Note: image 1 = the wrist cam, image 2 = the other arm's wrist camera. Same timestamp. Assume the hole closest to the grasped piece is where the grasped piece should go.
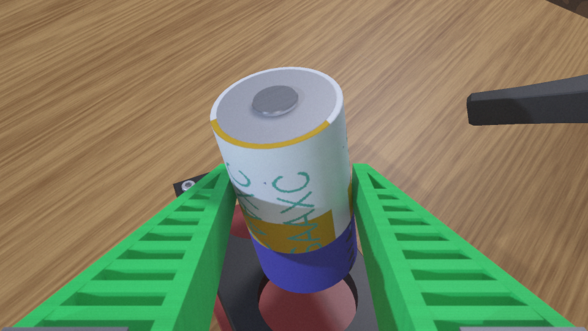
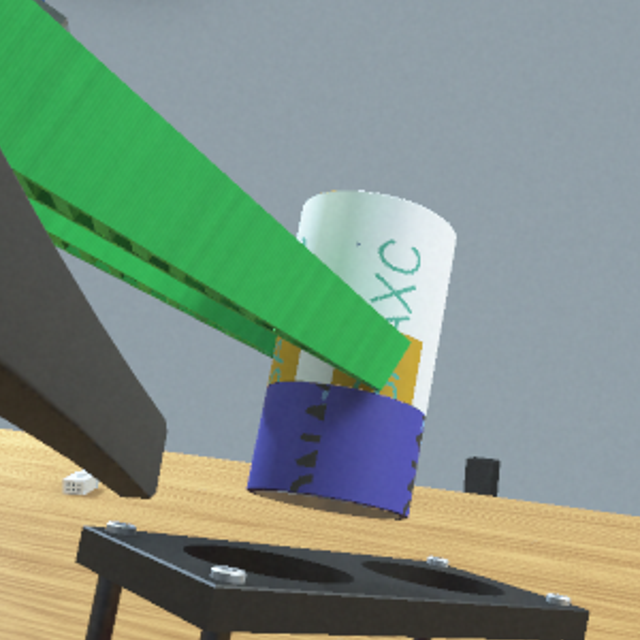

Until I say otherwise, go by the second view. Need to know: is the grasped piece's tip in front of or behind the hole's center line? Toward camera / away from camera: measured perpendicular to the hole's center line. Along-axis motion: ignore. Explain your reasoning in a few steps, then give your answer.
The second view: tip at [327, 506], hole at [270, 563]
The first view: tip at [308, 249], hole at [307, 294]
Let g be the gap along the axis, d the offset away from the second view's camera, and s the offset to the right in the second view
s ≈ 8.9 mm
In the second view it looks 13.4 mm out along the axis: 0.99 g + 0.13 d = 13.4
In the first view it looks -0.5 mm across the axis (right is positive): -0.99 d + 0.11 s = -0.5
Solving: g = 13.3 mm, d = 1.5 mm
Final answer: Behind
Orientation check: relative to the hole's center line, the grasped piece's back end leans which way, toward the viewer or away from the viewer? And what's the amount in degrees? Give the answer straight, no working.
9° away
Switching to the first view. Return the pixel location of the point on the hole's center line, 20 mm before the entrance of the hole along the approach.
[309, 261]
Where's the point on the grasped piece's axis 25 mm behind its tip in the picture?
[297, 200]
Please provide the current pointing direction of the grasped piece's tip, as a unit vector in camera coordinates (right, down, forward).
[0.15, 0.72, 0.68]
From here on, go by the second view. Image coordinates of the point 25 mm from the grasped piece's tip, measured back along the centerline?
[349, 387]
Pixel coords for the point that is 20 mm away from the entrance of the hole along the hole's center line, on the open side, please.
[290, 465]
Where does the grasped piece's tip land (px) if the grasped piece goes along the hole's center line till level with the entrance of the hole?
[314, 570]
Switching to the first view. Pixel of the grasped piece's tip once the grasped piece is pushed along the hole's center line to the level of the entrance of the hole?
[307, 271]
